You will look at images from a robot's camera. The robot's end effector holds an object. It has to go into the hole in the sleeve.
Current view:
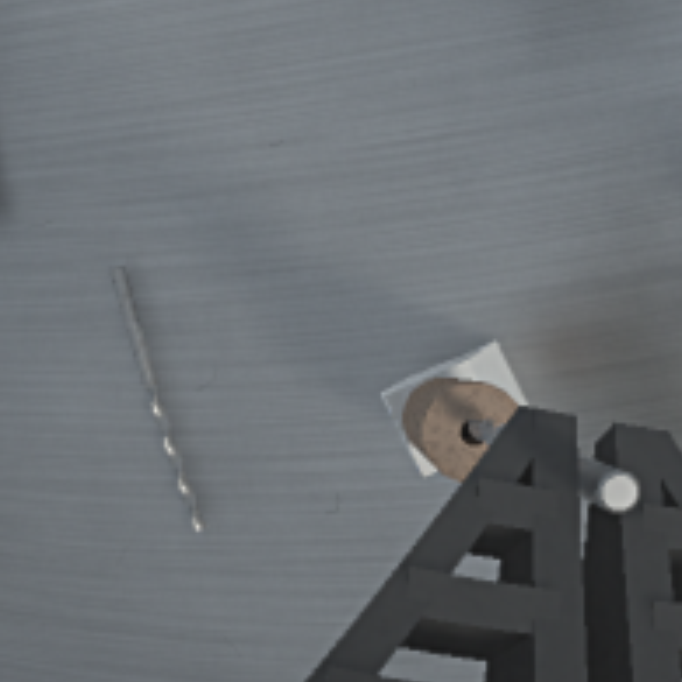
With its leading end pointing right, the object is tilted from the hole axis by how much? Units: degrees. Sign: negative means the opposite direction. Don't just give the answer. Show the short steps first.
Leading end at (480, 426)
50 mm back along its center line: (611, 488)
If it were straight, that would be at (578, 466)
The difference has a component of 32.8 px right
At about 14.07 px/mm, that's 32.8 / 14.07 = 2.3 mm
Its back end leans asin(2.3 / 50) = 3° that way, so its leading end points left
Answer: -3
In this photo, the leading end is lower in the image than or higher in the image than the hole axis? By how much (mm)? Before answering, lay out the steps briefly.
Leading end at (480, 426), hole at (474, 432)
Gap along the axis ≈ 0.2 mm
Pushed straight in, it lands at (479, 426)
Its miss has a component of 6.4 px up in the image
Scale that way ≈ 8.19 px/mm
Offset = 6.4 / 8.19 = 0.8 mm
Answer: Higher, 0.8 mm
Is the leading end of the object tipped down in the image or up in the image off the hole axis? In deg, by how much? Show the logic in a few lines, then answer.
Leading end at (480, 426)
50 mm back along its center line: (611, 488)
If it were straight, that would be at (578, 466)
The difference has a component of 23.4 px down in the image
At about 13.51 px/mm, that's 23.4 / 13.51 = 1.7 mm
Its back end leans asin(1.7 / 50) = 2° that way, so its leading end points up in the image
Answer: Up, 2 degrees
